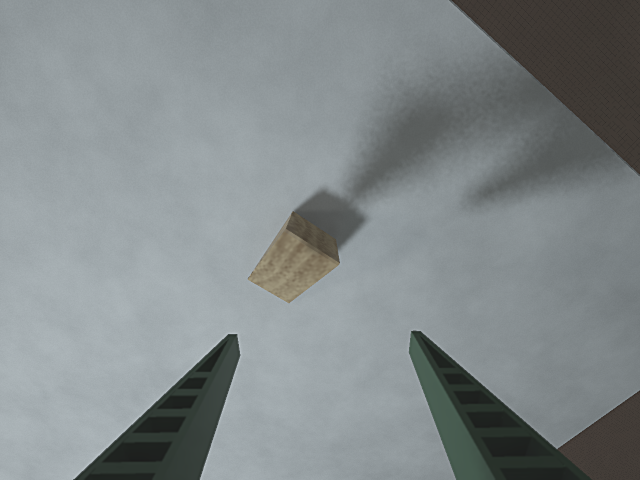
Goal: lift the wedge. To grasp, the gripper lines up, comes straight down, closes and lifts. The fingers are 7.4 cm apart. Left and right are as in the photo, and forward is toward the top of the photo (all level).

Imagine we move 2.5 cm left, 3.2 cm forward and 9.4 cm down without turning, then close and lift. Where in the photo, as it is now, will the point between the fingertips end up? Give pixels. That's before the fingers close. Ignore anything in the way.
(287, 216)

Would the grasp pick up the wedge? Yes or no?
No

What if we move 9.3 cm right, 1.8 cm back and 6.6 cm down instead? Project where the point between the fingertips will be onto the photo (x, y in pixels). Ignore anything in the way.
(458, 298)

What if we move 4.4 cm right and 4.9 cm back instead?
(412, 424)

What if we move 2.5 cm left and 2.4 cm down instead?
(275, 310)

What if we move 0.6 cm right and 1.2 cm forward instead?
(339, 320)

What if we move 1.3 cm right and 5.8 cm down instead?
(344, 279)

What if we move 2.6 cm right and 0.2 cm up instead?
(385, 345)

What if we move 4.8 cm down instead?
(323, 287)

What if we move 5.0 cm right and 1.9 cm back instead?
(432, 377)
